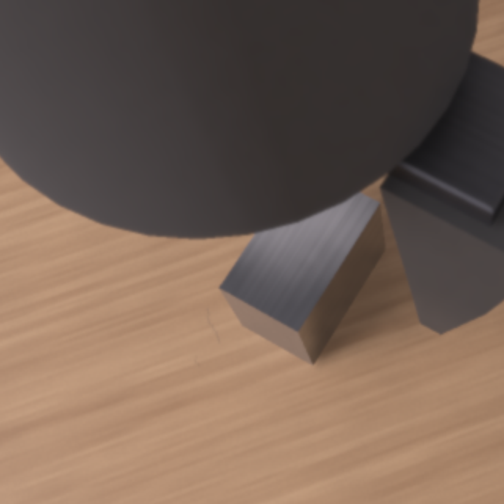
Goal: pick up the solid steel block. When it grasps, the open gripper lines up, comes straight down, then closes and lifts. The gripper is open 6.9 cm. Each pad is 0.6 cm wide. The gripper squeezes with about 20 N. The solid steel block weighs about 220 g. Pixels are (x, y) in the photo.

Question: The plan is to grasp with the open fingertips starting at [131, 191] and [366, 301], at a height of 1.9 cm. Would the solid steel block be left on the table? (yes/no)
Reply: no
